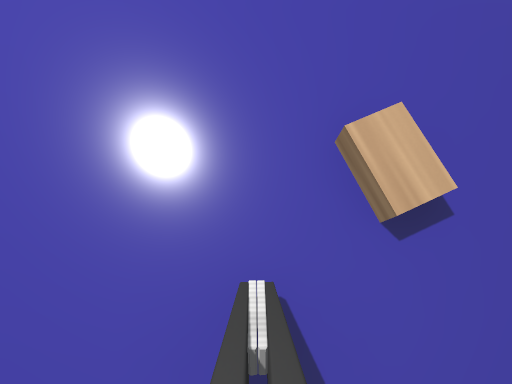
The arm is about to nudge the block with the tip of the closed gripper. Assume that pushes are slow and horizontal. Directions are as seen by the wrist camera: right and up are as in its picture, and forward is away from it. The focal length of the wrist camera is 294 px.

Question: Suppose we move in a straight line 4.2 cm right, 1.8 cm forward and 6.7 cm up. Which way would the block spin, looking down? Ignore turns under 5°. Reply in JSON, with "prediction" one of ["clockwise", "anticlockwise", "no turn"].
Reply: {"prediction": "clockwise"}
